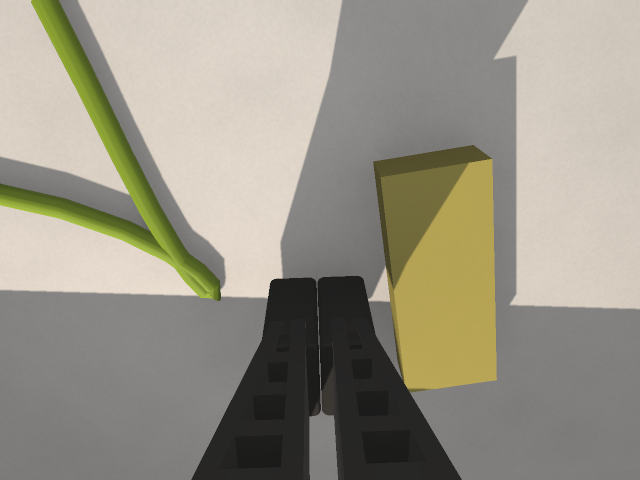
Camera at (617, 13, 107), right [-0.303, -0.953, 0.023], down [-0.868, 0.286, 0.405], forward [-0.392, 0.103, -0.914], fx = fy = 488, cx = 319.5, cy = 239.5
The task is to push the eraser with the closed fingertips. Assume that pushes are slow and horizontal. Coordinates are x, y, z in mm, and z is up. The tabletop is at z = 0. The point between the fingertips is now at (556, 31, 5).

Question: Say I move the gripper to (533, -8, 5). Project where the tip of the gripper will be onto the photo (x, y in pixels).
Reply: (492, 340)

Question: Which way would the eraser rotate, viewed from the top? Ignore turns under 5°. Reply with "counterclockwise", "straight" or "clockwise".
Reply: counterclockwise

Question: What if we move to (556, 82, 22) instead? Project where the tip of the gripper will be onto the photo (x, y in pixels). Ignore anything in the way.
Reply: (102, 411)

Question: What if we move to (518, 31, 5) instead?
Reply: (360, 421)

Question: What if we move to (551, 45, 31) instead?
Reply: (262, 414)
